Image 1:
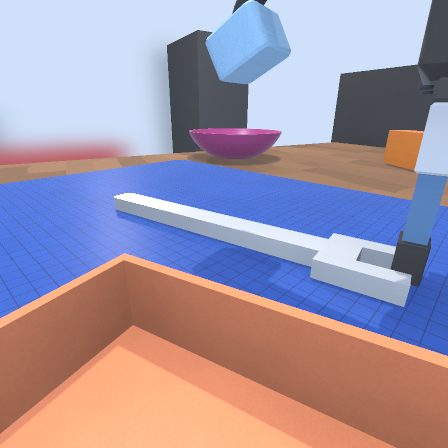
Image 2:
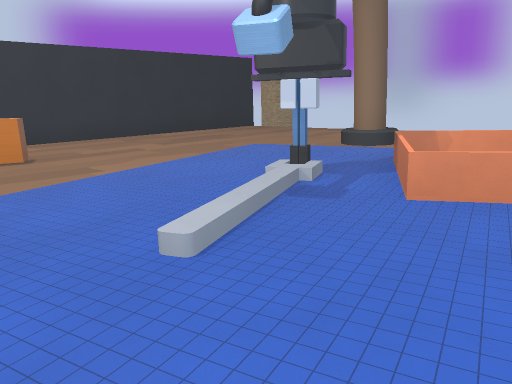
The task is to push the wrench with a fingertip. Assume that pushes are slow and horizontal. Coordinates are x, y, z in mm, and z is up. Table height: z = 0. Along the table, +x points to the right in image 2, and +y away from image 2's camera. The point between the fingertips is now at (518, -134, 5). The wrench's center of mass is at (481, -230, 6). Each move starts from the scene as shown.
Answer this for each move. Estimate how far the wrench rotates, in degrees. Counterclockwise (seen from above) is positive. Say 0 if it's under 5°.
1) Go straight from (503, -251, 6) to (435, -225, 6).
-29
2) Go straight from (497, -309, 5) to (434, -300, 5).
-16
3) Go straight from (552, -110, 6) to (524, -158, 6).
0
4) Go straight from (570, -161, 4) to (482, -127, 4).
25
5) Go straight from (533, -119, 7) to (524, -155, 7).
0
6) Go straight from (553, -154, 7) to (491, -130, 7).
21
